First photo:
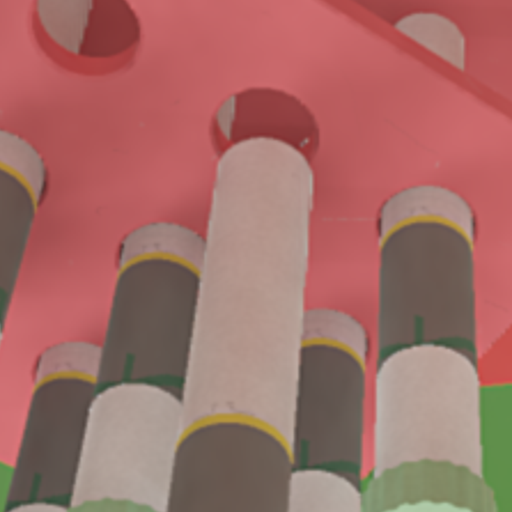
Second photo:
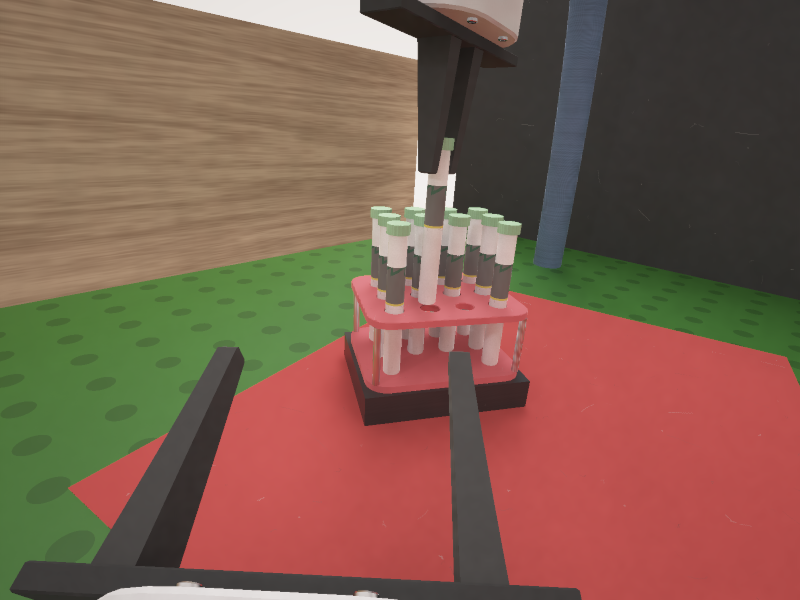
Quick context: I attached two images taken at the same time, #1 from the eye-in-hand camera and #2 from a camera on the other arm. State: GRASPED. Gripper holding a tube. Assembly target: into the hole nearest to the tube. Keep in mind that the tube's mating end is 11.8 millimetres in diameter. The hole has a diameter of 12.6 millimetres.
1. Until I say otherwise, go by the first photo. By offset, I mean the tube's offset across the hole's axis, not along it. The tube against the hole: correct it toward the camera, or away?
toward the camera

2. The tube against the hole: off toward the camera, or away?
away

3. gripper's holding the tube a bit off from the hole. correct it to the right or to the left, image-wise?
to the left

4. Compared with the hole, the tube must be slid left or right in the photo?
Left
